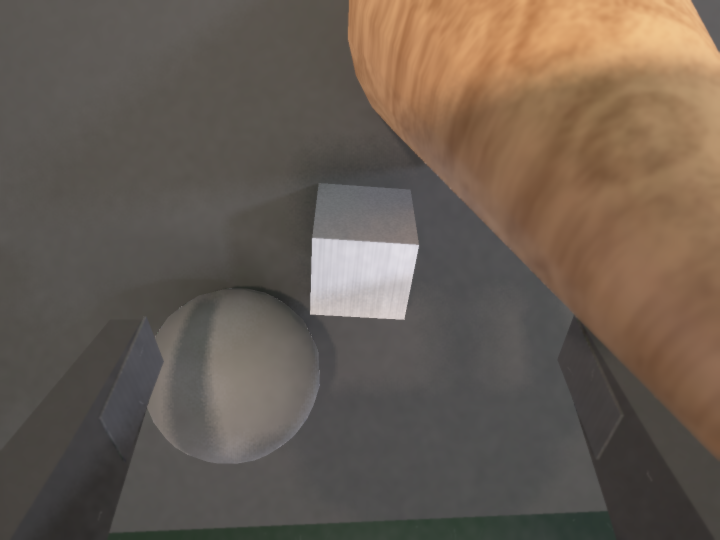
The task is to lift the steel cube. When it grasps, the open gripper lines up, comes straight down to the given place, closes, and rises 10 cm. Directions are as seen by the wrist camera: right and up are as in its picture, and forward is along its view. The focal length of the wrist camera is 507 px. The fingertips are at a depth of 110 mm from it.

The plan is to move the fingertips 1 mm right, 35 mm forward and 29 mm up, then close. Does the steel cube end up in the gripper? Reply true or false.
true
